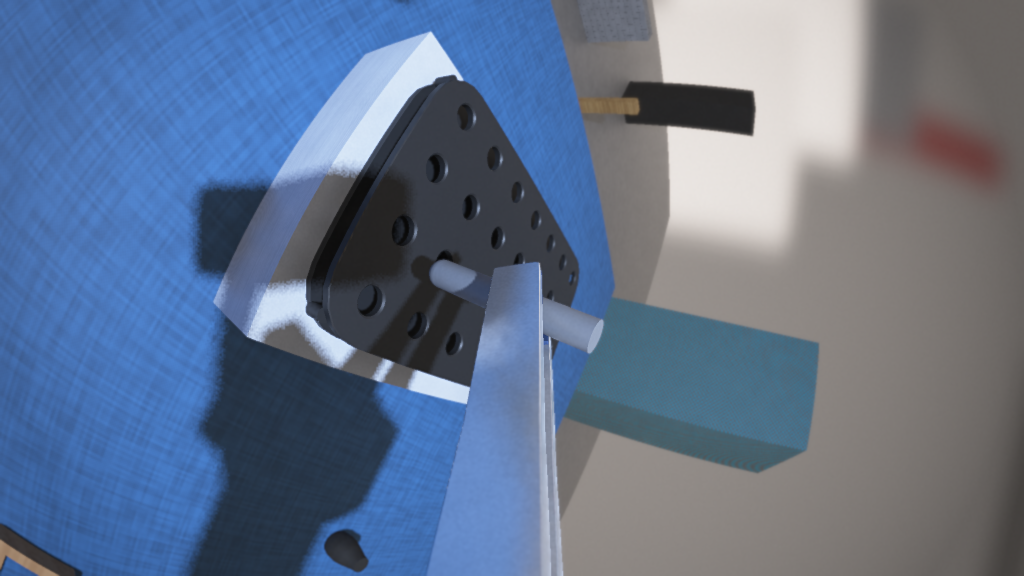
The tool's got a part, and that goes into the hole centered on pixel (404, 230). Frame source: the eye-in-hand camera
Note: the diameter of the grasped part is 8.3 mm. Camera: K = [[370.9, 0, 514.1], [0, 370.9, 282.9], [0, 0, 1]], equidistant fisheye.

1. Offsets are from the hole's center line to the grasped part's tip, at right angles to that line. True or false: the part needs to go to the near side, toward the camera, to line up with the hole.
False
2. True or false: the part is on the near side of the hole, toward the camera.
True
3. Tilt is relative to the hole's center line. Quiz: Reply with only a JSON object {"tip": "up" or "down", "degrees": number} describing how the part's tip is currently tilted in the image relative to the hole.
{"tip": "up", "degrees": 7}
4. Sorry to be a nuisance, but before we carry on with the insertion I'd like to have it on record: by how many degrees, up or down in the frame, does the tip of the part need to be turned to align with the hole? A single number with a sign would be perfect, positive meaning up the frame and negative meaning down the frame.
-7°
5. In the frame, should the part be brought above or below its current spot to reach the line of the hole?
Above
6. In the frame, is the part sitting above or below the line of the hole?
Below
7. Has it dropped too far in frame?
Yes
